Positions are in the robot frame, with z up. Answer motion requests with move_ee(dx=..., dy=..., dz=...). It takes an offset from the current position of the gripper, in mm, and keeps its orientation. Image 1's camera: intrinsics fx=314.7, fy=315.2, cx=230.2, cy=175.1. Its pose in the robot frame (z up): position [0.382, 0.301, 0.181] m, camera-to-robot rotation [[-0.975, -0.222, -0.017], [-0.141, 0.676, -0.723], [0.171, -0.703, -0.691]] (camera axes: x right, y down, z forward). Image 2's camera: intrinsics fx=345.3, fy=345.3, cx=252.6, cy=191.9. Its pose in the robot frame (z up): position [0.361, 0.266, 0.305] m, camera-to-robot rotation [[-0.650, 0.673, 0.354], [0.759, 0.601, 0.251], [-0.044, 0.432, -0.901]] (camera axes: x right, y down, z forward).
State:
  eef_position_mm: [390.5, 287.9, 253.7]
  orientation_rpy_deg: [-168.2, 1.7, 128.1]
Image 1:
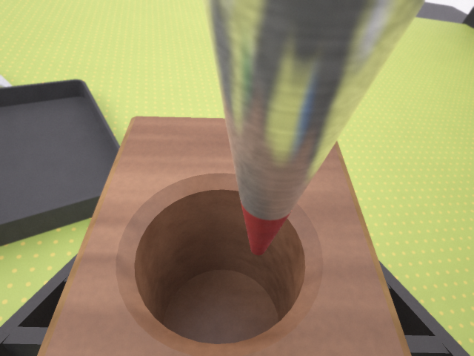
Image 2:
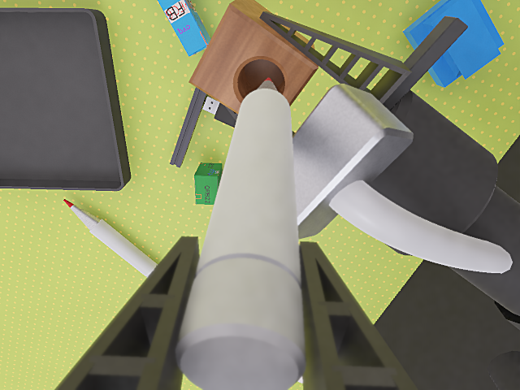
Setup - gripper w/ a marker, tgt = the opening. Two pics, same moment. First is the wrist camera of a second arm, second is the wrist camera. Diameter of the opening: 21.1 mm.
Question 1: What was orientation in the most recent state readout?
[-168.2, 1.7, 128.1]
